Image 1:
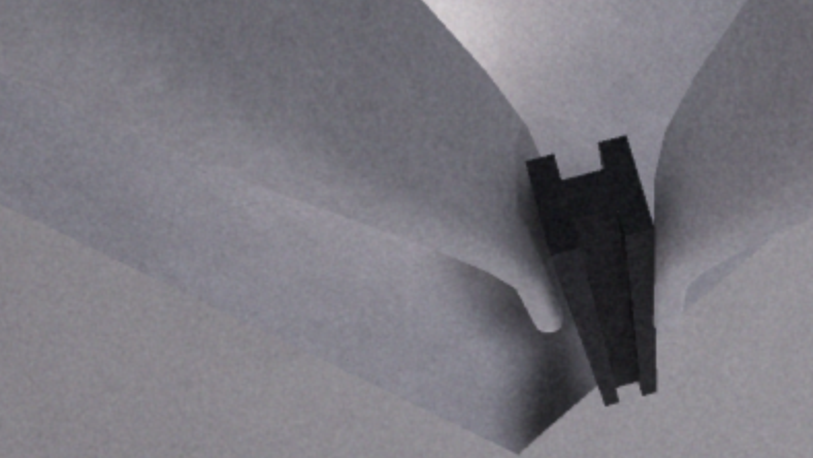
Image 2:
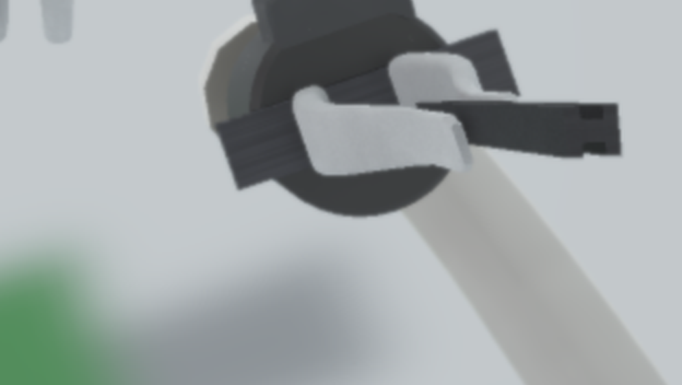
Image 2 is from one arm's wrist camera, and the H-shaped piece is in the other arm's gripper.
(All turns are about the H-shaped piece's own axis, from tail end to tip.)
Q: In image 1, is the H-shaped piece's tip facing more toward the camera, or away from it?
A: Away
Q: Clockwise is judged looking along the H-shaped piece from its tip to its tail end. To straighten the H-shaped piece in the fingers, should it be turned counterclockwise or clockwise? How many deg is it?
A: Counterclockwise, 16 degrees
